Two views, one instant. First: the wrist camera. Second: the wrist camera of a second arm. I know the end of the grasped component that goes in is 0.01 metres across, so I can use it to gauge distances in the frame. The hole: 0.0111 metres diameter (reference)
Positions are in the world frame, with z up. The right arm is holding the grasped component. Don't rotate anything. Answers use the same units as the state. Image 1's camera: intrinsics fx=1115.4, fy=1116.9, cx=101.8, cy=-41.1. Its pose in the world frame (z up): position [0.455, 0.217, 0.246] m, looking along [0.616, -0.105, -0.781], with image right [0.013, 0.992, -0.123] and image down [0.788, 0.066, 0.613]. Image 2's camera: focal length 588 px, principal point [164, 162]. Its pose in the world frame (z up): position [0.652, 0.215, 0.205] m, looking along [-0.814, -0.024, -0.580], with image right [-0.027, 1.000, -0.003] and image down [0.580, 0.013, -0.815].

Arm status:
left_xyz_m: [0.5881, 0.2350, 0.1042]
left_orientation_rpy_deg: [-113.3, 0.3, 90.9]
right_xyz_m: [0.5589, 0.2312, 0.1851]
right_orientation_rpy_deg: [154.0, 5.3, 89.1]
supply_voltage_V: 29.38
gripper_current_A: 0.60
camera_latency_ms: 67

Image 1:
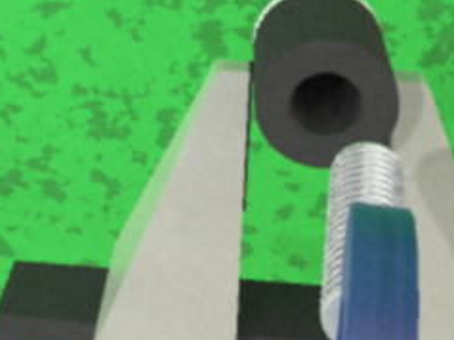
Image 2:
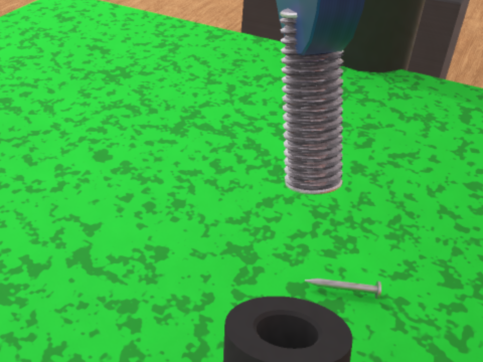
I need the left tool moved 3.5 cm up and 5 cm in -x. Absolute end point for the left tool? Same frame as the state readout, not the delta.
[0.5381, 0.2350, 0.1392]
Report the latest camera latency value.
67 ms
